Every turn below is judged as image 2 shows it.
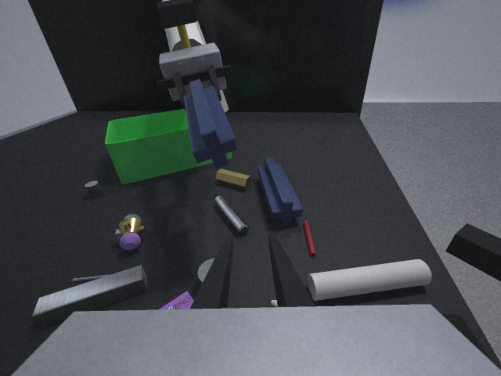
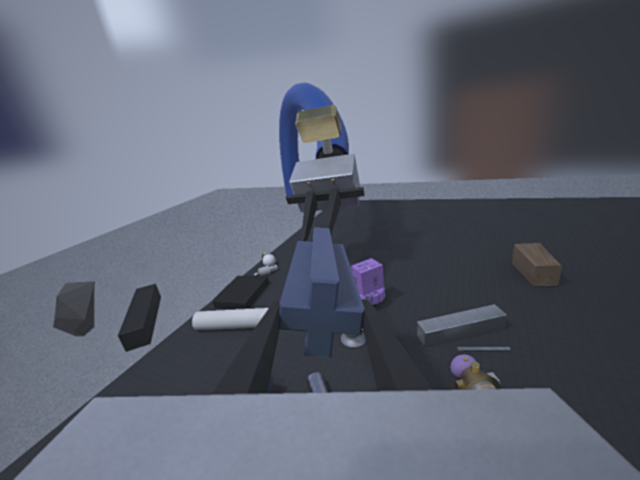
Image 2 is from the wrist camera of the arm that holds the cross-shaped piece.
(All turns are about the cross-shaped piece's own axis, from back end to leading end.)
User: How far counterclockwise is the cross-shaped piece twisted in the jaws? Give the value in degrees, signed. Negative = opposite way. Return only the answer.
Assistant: -6
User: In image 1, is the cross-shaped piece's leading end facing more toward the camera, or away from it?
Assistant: toward
